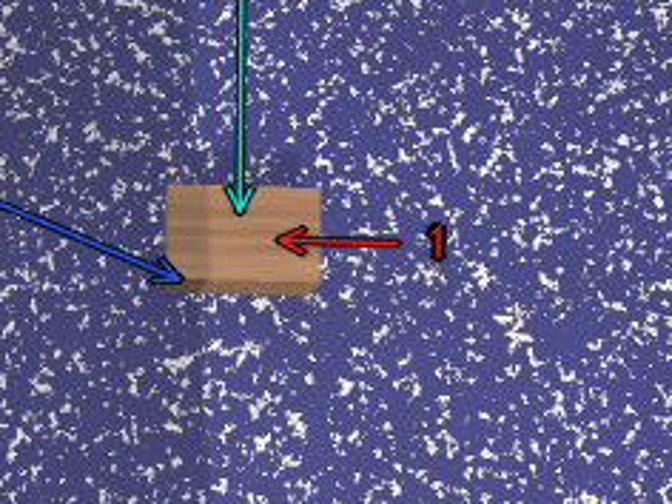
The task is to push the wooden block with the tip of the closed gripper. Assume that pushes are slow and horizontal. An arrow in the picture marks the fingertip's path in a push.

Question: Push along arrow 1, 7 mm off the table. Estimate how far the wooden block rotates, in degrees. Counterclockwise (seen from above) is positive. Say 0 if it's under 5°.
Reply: 0
